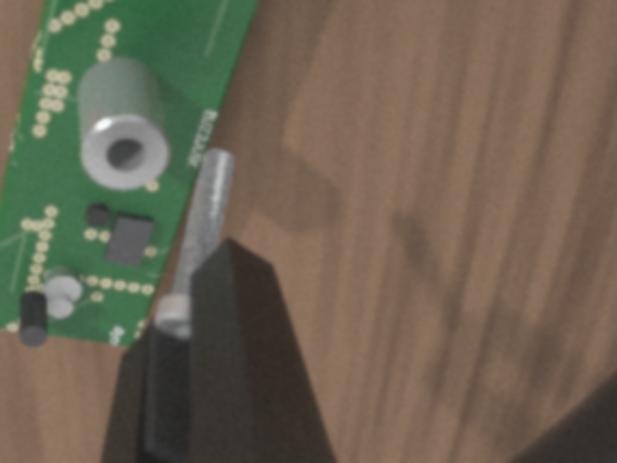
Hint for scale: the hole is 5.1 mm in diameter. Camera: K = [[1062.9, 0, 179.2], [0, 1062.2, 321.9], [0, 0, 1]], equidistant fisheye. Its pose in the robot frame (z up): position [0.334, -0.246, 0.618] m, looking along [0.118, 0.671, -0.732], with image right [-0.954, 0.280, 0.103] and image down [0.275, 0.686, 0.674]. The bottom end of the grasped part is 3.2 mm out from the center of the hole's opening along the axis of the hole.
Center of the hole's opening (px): (126, 155)
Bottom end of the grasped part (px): (219, 158)
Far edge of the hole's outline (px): (129, 171)
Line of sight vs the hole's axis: 34°
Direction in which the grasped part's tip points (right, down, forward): [0.20, -0.89, 0.41]
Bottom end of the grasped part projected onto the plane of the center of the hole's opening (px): (216, 144)
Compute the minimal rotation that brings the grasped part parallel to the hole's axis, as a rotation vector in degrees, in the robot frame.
[16, -23, 0]
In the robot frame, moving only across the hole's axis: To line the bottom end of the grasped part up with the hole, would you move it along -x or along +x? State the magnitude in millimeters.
+x, 11 mm
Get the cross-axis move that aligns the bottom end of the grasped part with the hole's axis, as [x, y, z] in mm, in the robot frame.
[11.1, -2.4, 0.0]
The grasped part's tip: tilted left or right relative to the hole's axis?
Right
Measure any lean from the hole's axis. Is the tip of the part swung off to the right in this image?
Yes.
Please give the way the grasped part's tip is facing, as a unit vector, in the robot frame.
[-0.39, -0.27, -0.88]
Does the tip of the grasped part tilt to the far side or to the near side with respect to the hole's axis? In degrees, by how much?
Near side, 20°
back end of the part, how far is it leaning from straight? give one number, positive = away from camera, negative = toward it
+20°
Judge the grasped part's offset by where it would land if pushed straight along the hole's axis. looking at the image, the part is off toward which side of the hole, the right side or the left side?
the right side
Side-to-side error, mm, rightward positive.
11 mm
